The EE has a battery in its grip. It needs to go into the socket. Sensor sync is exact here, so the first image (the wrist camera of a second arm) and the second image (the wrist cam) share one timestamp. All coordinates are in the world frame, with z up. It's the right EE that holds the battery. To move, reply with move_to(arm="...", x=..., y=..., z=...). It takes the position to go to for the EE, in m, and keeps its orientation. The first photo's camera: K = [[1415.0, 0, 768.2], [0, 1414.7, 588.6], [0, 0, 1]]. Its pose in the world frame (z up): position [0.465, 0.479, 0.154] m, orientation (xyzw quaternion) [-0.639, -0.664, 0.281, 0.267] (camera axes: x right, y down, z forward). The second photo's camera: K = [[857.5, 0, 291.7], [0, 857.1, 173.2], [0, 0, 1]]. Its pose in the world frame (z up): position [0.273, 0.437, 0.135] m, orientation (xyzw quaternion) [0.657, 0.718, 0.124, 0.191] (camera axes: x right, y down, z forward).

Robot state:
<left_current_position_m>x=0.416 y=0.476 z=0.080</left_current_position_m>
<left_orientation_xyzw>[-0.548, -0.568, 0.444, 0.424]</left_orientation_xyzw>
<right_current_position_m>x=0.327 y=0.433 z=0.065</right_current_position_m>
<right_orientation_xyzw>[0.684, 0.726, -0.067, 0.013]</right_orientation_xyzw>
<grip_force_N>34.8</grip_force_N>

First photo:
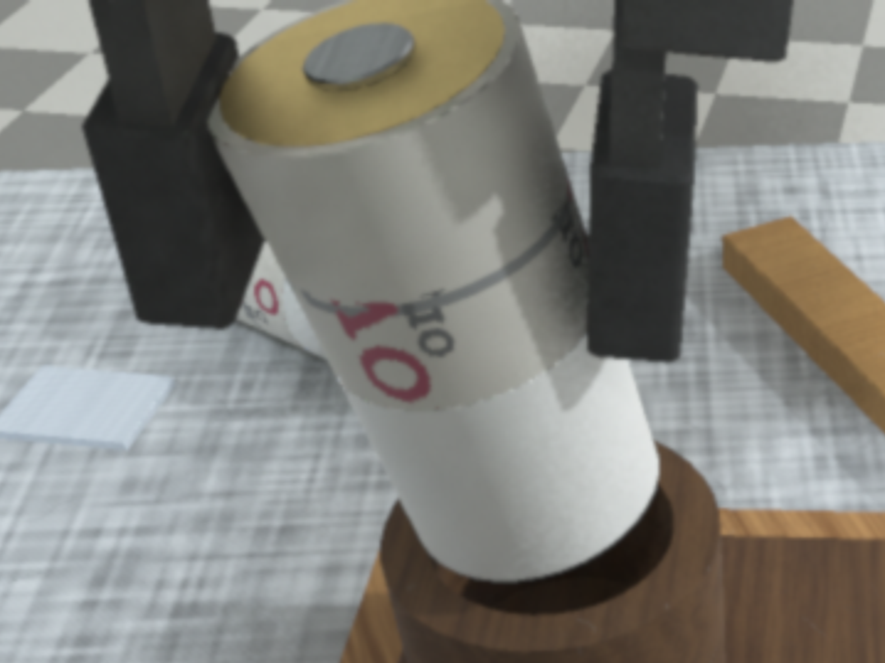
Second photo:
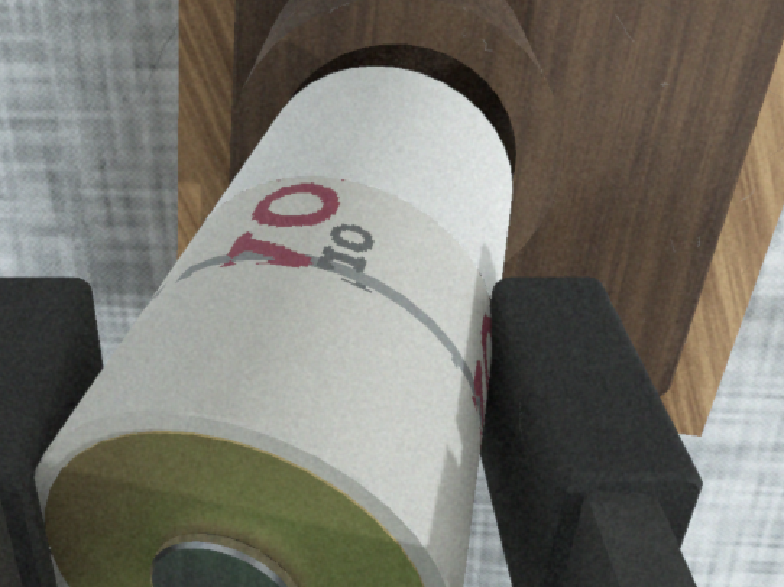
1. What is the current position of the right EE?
x=0.327 y=0.433 z=0.065
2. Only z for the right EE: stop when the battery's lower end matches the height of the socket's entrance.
move_to(arm="right", x=0.327, y=0.433, z=0.058)
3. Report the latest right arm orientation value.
[0.684, 0.726, -0.067, 0.013]
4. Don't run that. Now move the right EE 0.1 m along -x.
move_to(arm="right", x=0.227, y=0.433, z=0.065)
